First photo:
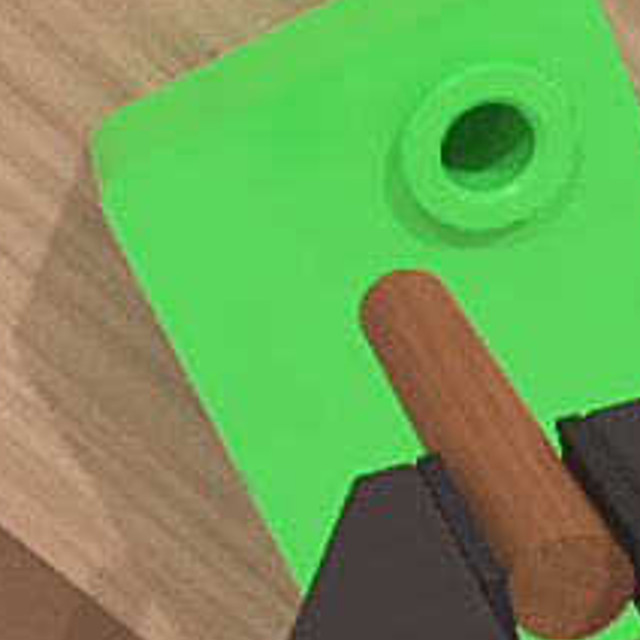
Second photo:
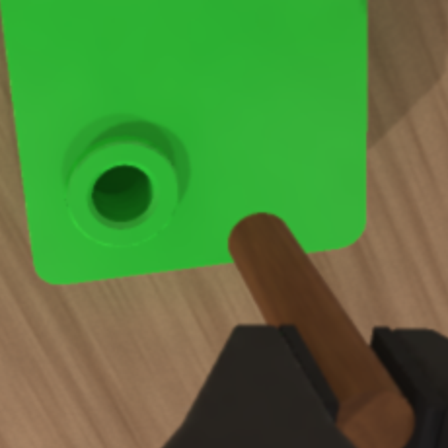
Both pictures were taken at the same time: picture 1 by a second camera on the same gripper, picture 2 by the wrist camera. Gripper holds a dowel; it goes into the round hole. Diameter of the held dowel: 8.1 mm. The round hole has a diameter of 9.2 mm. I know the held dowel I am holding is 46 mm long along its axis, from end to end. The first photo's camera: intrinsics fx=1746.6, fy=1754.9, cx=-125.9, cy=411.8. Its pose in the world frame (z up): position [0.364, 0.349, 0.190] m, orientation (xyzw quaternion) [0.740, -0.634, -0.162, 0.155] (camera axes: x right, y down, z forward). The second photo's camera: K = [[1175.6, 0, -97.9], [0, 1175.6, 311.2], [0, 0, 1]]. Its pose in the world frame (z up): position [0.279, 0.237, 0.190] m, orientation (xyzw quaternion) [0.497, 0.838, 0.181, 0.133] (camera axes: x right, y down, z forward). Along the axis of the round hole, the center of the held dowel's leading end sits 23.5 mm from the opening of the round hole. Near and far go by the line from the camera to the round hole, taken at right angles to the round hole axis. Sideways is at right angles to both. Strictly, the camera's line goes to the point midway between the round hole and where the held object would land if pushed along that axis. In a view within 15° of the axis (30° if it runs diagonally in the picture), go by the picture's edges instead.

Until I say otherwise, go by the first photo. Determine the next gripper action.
Move the dowel 12.7 mm right and 7.3 mm up in the image. Then guide it straight in.

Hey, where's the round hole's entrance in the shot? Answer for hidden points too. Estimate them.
(490, 150)

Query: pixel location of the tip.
(404, 310)

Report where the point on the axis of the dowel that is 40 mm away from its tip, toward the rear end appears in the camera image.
(540, 539)

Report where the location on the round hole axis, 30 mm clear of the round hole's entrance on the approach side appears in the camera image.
(589, 260)

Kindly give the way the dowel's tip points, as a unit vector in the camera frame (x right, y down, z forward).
[0.04, -0.44, 0.90]

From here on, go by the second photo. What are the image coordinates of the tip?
(258, 241)

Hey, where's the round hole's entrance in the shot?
(123, 195)

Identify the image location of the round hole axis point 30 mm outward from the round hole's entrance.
(152, 277)

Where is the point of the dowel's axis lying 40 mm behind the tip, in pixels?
(350, 393)

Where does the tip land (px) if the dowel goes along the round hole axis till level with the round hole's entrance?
(222, 180)

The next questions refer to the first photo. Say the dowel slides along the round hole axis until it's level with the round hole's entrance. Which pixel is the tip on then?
(350, 220)
